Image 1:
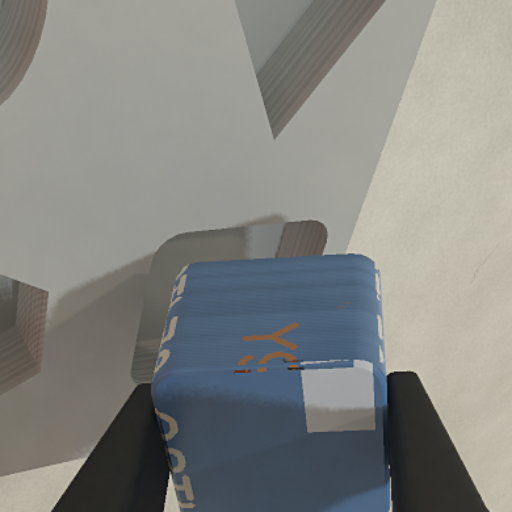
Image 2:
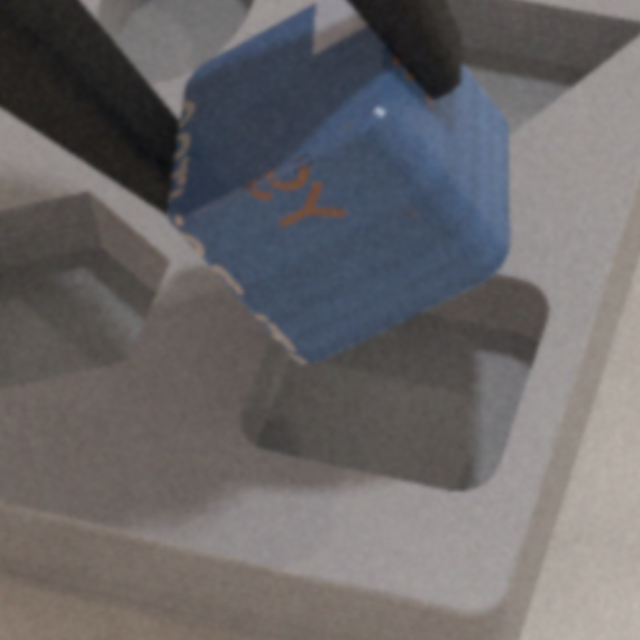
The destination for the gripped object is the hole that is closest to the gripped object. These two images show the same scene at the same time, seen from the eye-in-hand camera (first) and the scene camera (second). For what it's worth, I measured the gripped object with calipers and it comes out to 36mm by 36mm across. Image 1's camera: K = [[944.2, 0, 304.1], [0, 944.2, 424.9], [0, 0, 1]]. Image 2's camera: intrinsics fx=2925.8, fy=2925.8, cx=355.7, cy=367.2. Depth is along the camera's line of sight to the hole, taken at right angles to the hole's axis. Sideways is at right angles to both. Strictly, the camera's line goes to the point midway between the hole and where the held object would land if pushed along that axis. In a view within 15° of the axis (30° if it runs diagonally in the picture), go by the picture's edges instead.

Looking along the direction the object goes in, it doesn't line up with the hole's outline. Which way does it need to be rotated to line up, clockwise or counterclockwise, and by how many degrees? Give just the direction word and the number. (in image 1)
clockwise 19
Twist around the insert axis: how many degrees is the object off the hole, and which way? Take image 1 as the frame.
19°, counterclockwise
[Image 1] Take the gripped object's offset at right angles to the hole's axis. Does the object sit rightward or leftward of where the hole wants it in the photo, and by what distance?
Rightward, 4.9 mm
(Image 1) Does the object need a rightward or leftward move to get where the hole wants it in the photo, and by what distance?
Leftward, 4.9 mm
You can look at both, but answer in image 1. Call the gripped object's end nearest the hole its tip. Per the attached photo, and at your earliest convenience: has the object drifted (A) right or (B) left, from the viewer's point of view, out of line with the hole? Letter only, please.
A
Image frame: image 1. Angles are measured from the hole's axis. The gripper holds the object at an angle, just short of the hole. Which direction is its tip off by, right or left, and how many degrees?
Right, 23 degrees
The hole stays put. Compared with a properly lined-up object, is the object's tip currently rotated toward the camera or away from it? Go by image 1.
The tip is rotated 24° away from the camera.
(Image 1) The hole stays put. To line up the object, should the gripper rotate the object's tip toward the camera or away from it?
Rotate the tip 24° toward the camera.
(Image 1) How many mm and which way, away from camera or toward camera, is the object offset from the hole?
5.9 mm toward the camera.
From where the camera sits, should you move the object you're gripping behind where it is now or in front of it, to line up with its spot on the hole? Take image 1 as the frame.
Behind
